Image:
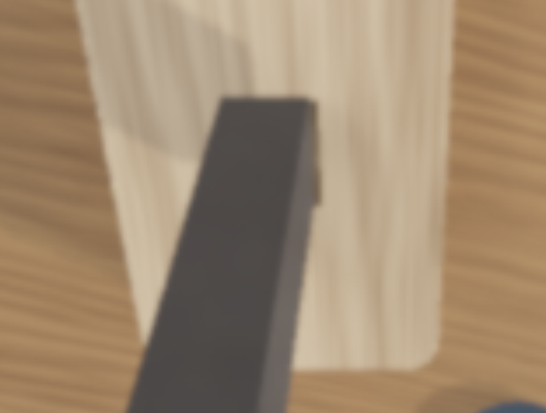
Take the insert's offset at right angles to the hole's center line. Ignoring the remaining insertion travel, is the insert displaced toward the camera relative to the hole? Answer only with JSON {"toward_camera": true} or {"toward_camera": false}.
{"toward_camera": true}
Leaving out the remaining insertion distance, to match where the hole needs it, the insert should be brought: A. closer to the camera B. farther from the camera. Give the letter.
B
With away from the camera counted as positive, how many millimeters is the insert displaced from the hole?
-4.0 mm
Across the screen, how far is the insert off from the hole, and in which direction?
2.1 mm to the left
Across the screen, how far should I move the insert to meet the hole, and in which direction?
2.1 mm to the right
